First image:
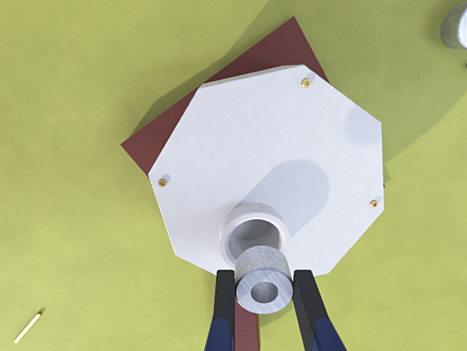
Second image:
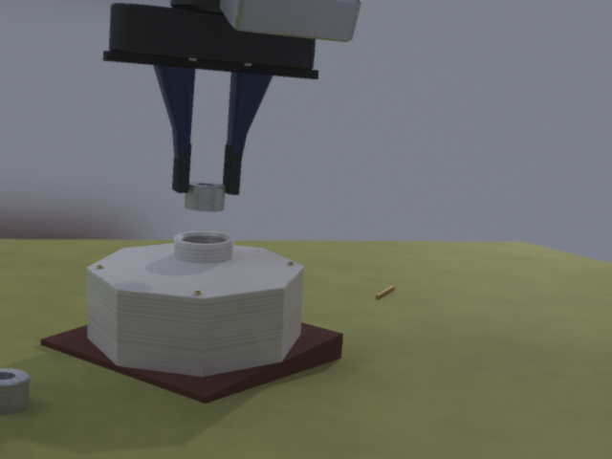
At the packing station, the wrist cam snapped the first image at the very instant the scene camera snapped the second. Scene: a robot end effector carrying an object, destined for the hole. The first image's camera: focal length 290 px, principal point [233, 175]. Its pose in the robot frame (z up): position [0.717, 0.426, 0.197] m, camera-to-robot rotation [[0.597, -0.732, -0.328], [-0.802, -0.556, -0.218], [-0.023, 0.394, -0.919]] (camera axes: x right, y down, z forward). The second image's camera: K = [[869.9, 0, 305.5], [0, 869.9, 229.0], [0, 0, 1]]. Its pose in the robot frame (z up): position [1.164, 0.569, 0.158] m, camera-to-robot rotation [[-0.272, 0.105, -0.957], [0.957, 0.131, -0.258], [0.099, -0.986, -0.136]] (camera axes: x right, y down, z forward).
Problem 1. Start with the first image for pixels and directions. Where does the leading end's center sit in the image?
[261, 268]
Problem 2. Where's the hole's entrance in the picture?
[255, 245]
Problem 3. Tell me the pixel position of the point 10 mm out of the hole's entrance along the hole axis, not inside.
[258, 256]
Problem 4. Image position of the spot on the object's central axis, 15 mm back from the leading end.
[264, 291]
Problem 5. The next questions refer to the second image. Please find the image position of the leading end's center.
[204, 208]
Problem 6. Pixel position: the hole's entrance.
[203, 237]
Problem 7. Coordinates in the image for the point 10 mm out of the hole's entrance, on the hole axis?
[204, 222]
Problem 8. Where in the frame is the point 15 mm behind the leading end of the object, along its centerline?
[205, 185]
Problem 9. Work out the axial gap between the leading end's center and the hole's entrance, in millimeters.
19.2 mm
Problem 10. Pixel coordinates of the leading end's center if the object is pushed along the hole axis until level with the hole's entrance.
[203, 237]
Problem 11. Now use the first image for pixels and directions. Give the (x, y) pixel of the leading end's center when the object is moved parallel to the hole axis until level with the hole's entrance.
[255, 245]
